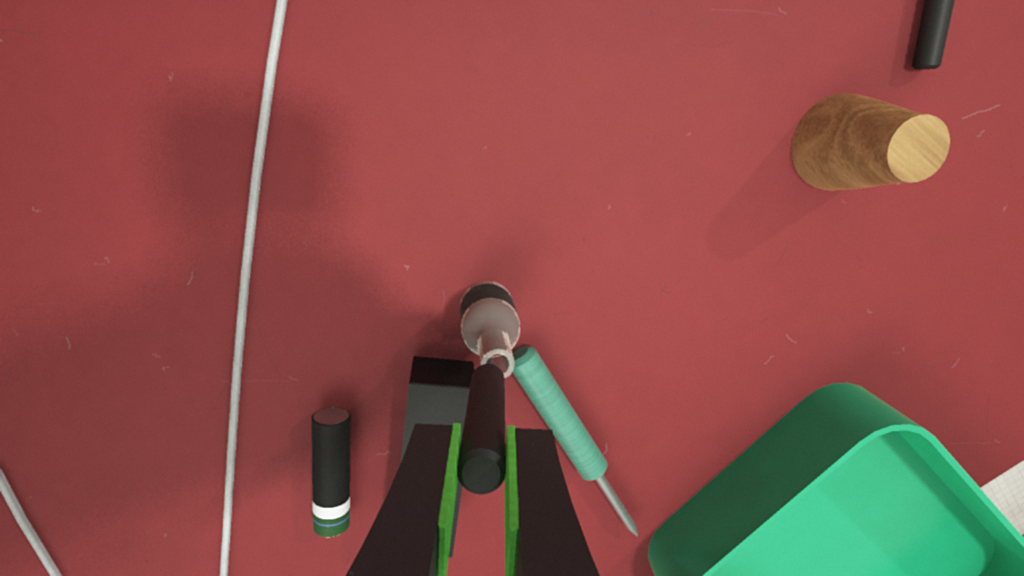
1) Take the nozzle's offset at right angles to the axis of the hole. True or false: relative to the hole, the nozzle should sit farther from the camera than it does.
True
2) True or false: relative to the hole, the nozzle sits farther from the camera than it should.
False
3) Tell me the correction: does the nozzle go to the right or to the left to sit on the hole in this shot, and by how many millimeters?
To the right, 2 millimeters
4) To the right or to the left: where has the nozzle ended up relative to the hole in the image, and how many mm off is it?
To the left, 2 mm
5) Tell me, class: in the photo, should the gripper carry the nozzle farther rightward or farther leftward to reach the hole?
It should carry it farther rightward.
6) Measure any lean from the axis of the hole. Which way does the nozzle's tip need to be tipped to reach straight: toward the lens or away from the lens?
Toward the lens, by 8°.
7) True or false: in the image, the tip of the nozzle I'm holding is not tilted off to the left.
True
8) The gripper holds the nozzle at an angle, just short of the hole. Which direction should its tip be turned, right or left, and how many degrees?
Left, 4 degrees
